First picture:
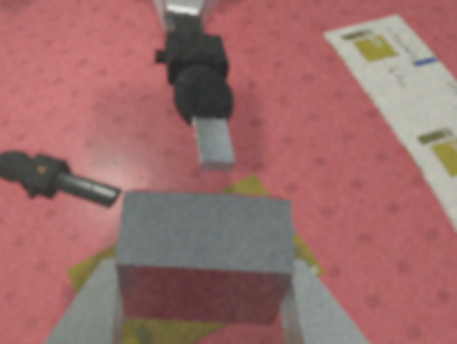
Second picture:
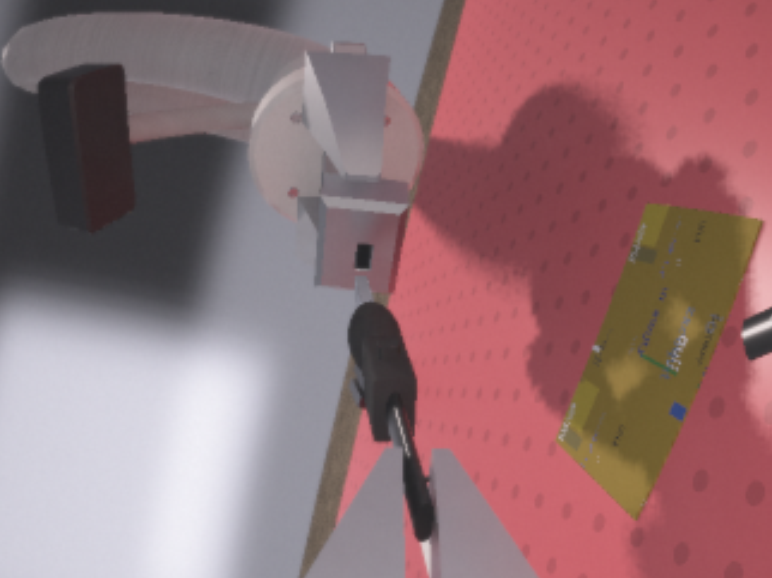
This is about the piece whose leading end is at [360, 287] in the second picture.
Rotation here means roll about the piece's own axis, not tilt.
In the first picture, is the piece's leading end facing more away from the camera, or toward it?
Toward

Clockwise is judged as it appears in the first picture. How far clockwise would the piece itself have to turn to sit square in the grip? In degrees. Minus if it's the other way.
-1
